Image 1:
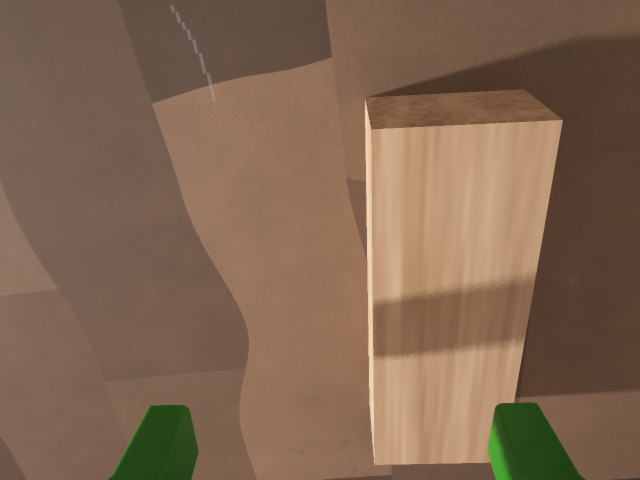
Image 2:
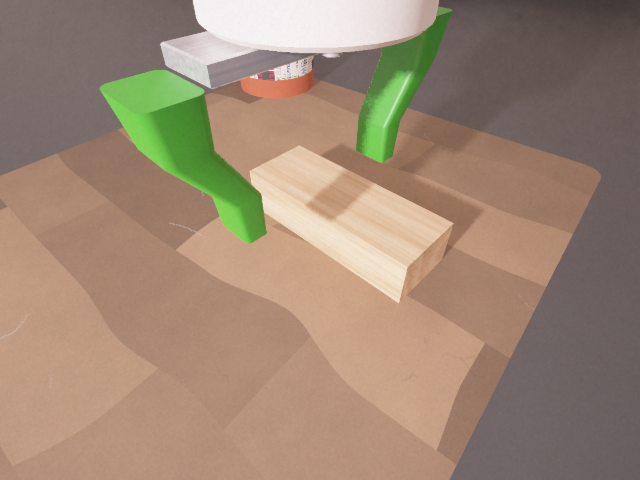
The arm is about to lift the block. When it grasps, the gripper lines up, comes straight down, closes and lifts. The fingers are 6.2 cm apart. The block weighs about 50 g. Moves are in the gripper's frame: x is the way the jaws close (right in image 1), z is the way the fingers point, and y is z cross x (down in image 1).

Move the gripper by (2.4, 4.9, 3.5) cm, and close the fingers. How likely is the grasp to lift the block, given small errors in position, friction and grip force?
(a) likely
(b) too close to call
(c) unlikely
c
